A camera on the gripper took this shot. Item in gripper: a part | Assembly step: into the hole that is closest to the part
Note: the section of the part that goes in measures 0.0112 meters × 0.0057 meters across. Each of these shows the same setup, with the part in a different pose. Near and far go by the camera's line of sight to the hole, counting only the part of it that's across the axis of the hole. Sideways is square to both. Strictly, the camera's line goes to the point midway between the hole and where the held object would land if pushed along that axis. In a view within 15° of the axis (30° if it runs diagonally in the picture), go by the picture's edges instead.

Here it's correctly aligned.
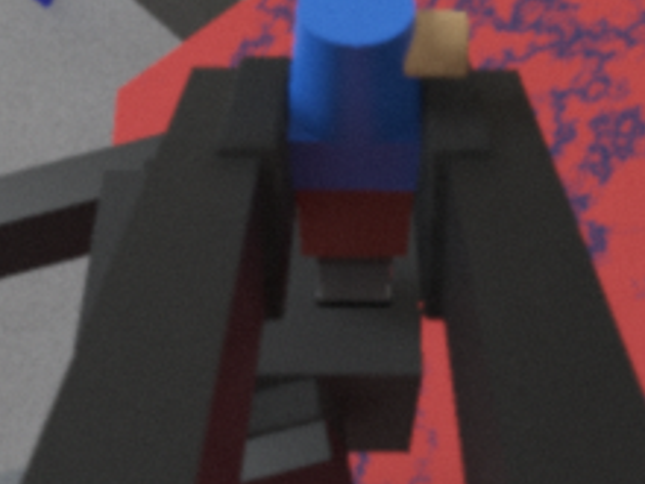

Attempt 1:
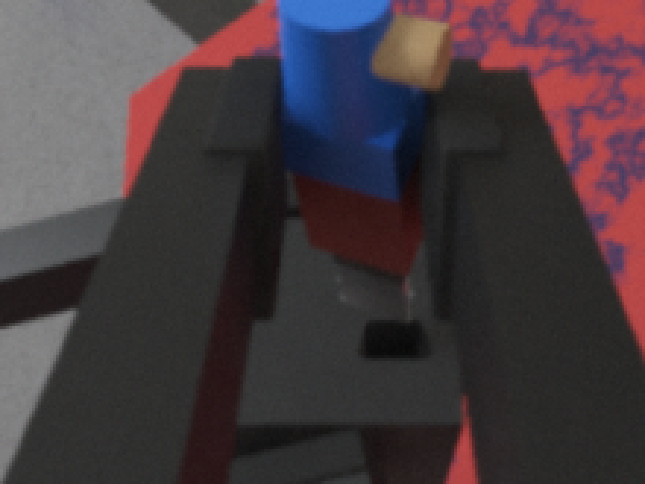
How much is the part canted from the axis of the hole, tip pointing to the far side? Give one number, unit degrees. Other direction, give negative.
-4
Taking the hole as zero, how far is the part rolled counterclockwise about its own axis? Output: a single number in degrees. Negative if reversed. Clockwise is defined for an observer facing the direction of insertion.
-21
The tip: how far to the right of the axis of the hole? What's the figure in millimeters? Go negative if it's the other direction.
-3
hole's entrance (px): (394, 339)
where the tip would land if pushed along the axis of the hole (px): (379, 321)

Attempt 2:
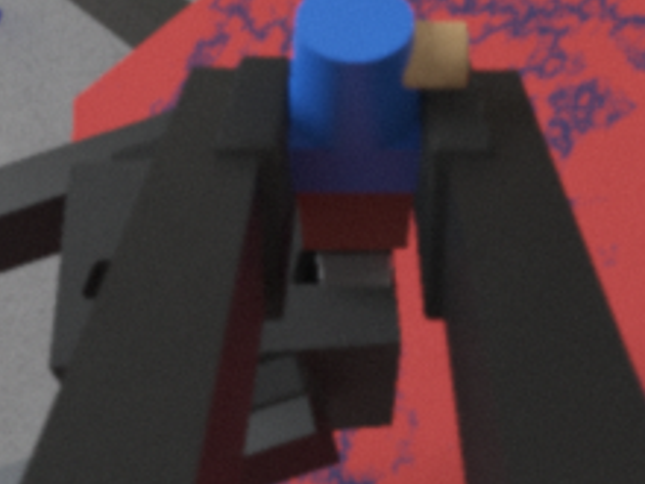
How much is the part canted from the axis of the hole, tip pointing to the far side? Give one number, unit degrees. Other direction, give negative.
3
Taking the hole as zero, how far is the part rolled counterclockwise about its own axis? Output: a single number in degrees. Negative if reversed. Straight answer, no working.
-4
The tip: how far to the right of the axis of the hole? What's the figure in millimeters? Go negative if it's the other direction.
4
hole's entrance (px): (328, 264)
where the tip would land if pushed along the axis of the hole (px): (356, 272)

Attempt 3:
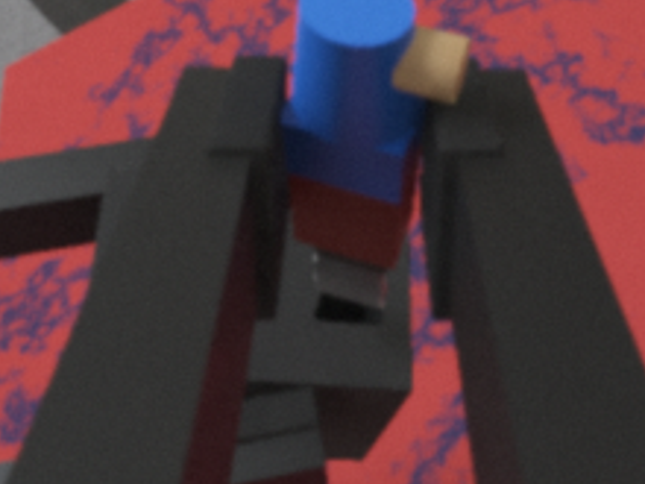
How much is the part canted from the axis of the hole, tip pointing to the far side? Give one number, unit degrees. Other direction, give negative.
4
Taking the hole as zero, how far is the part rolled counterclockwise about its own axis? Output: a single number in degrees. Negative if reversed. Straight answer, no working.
-18
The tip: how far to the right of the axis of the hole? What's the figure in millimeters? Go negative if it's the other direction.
-1
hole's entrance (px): (350, 304)
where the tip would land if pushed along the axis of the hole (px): (341, 312)

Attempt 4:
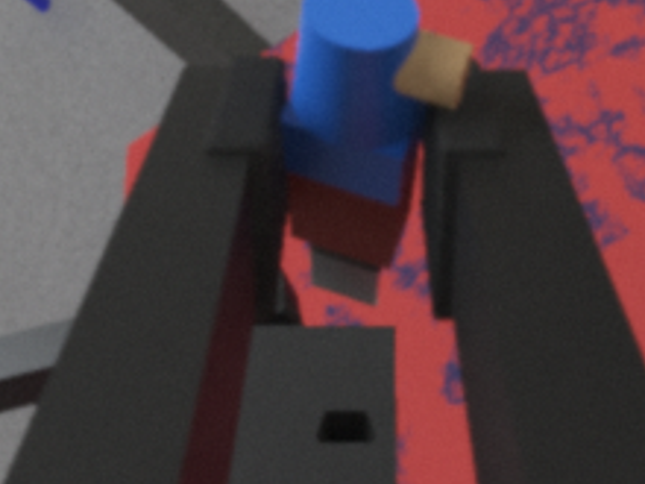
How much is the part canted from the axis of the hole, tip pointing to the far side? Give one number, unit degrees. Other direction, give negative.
0
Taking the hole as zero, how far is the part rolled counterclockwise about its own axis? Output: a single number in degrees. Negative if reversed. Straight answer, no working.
-19
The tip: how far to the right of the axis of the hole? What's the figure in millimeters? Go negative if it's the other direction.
0
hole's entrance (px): (345, 426)
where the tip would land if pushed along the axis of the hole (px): (346, 405)

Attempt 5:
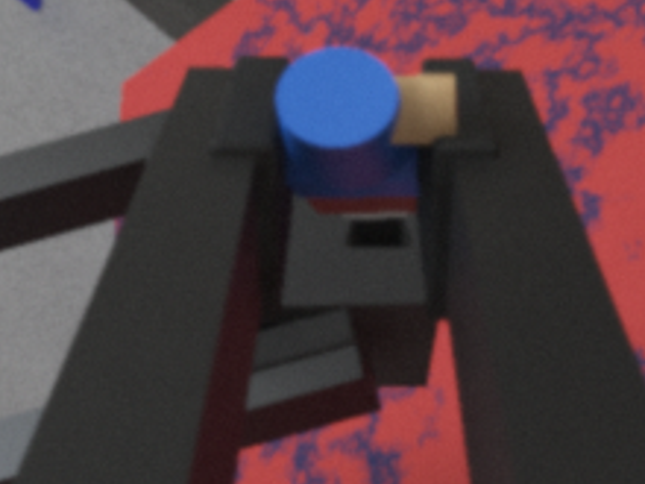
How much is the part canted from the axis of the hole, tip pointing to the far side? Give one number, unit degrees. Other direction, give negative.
20
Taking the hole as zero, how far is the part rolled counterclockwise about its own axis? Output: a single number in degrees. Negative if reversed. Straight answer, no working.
-1
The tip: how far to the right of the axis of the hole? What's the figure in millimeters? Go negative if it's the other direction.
0
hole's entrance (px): (378, 231)
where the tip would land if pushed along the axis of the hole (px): (375, 243)
